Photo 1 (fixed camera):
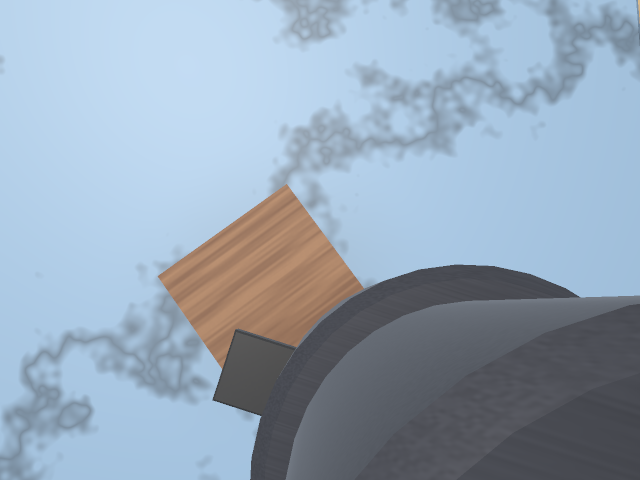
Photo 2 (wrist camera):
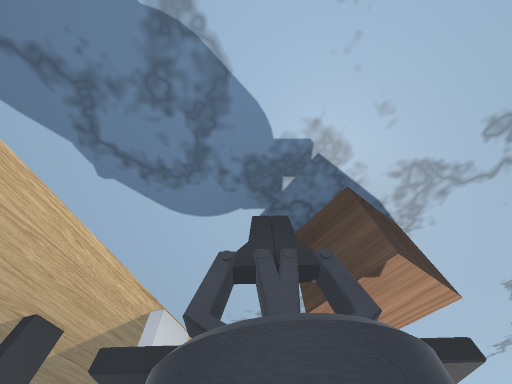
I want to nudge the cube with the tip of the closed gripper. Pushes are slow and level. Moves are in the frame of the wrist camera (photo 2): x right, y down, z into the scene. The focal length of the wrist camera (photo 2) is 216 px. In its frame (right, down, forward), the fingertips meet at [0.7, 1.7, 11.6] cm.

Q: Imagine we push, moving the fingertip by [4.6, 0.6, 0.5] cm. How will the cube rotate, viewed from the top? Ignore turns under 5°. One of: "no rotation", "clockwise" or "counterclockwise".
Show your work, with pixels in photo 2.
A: The push goes from [269, 223] to [350, 233].
In photo 2, it goes mostly right.
The center of mass is at [359, 262]. Projected to the push's height, it's at [351, 248].
The push's line passes above the center of mass.
Pushing right, above the center of mass, turns it clockwise.
Answer: clockwise
